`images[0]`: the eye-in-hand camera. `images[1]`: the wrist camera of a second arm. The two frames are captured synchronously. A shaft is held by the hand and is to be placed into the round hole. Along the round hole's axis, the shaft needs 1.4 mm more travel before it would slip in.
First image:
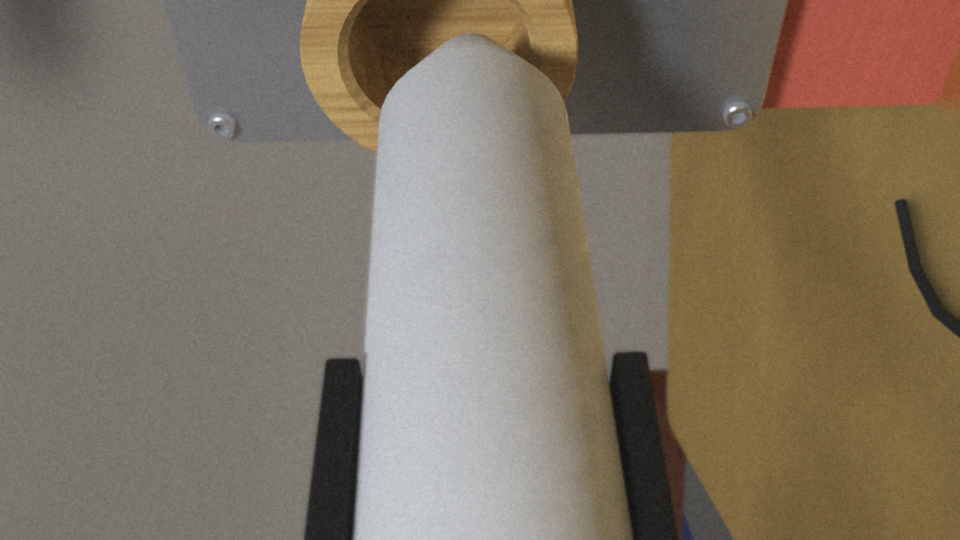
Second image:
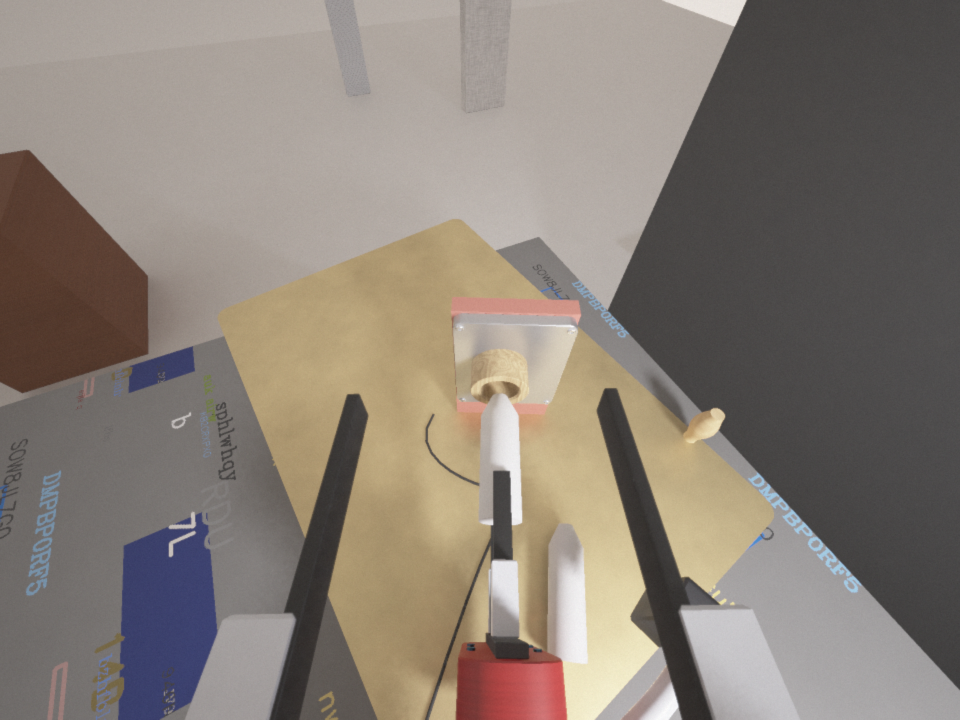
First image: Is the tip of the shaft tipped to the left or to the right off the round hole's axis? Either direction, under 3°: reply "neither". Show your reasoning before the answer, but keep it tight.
Tip at (470, 64)
50 mm back along its center line: (480, 275)
If it were straight, that would be at (473, 274)
The difference has a component of 7.1 px to the right
At about 7.24 px/mm, that's 7.1 / 7.24 = 1.0 mm
Its tail end leans asin(1.0 / 50) = 1° that way, so its tip points to the left
Answer: neither
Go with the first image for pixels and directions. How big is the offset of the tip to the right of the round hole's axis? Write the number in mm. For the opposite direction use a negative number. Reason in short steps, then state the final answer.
Tip at (470, 64), round hole at (439, 61)
Gap along the axis ≈ 1.4 mm
Pushed straight in, it lands at (470, 59)
Its miss has a component of 30.9 px to the right
Scale that way ≈ 5.71 px/mm
Offset = 30.9 / 5.71 = 5.4 mm
Answer: 5.4
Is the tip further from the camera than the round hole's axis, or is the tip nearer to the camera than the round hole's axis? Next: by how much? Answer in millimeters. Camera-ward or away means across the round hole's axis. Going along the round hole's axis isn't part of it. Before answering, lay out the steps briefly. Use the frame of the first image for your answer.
The first image: tip at (470, 64), round hole at (439, 61)
The second image: tip at (499, 396), round hole at (499, 392)
Let g be the gap along the axis, d the offset away from the first image's camera, and s the offset to the right in the first image
s ≈ 5.4 mm
In the first image it looks 0.2 mm out along the axis: 0.56 g + 0.83 d - 0.02 s = 0.2
In the second image it looks 3.9 mm out along the axis: 0.87 g - 0.06 d + 0.49 s = 3.9
Solving: g = 1.4 mm, d = -0.6 mm
Answer: 0.6 mm nearer
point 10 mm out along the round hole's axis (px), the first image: (438, 96)
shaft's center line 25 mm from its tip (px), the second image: (499, 424)
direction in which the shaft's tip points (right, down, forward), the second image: [0.02, -0.83, 0.55]
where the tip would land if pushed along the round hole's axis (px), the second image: (499, 395)
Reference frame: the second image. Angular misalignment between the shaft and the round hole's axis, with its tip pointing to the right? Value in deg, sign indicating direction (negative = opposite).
0
